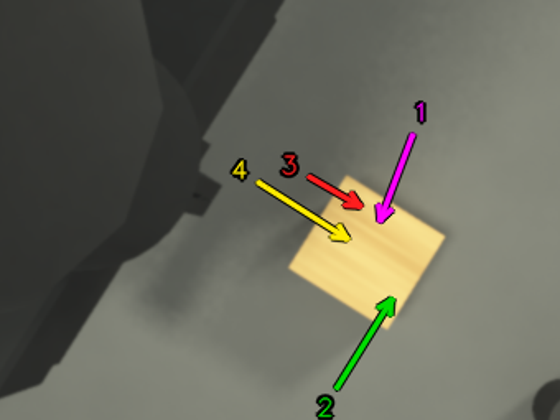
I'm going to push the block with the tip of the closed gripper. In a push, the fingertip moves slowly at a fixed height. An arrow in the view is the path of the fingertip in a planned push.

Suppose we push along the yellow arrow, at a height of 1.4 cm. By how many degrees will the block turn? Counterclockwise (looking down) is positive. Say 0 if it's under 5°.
0
